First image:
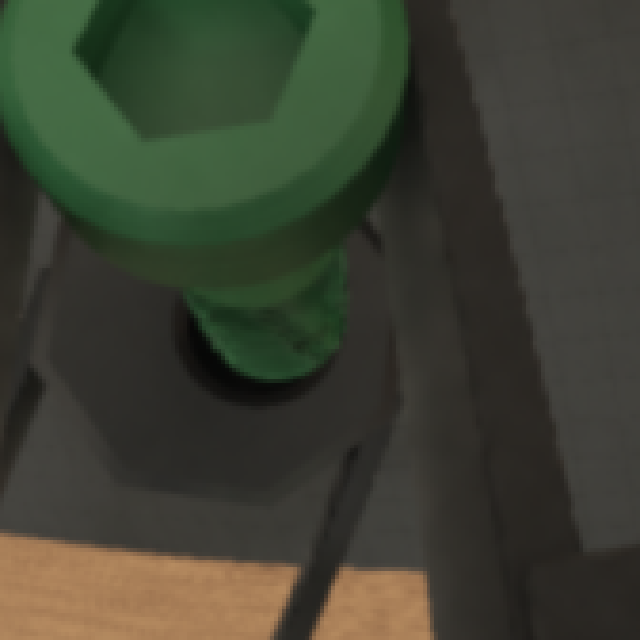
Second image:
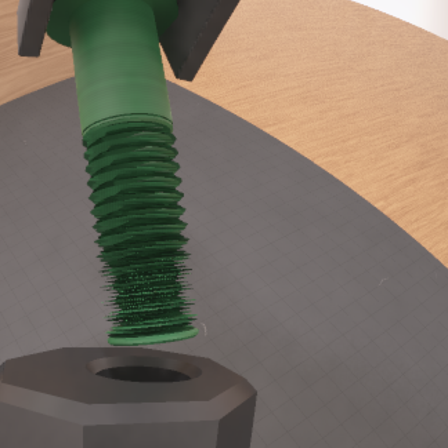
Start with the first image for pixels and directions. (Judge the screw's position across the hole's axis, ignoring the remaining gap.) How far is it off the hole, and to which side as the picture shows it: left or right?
2.2 mm to the right
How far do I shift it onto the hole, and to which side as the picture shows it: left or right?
2.2 mm to the left
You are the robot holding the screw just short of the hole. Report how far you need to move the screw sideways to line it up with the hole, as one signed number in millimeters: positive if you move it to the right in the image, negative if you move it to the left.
-2.2 mm
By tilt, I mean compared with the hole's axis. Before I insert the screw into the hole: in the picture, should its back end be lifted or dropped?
Dropped
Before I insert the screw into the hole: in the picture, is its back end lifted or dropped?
Lifted
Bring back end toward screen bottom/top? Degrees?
Toward screen bottom, 6°
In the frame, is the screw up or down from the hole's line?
It's up from the line in the frame.
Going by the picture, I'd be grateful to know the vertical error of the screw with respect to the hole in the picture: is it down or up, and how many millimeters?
Up, 0.8 mm
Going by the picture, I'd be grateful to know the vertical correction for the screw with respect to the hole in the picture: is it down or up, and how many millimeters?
Down, 0.8 mm
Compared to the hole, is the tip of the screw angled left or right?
Right.
